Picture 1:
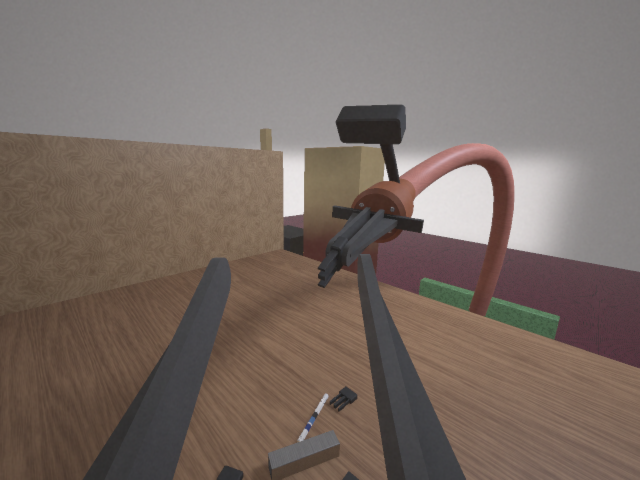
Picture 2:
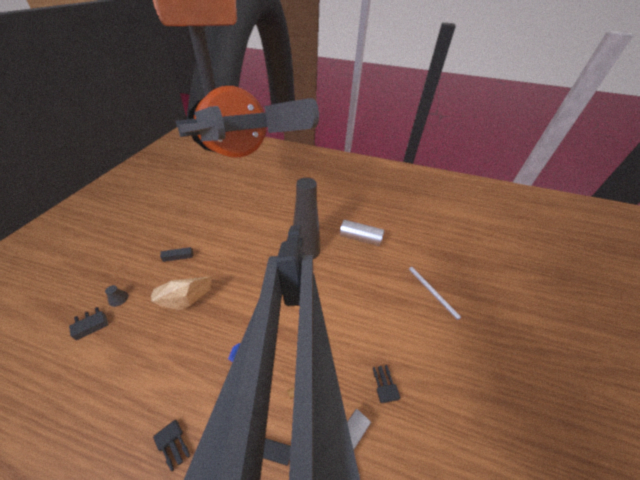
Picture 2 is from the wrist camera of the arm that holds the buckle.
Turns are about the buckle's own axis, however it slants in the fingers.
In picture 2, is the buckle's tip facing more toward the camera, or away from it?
Away
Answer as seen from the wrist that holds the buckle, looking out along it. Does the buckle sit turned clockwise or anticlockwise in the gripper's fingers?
Anticlockwise
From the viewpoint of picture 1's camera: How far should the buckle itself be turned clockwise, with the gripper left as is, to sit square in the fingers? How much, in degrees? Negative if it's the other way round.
-4
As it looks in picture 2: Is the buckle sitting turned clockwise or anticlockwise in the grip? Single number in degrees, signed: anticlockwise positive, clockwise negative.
4
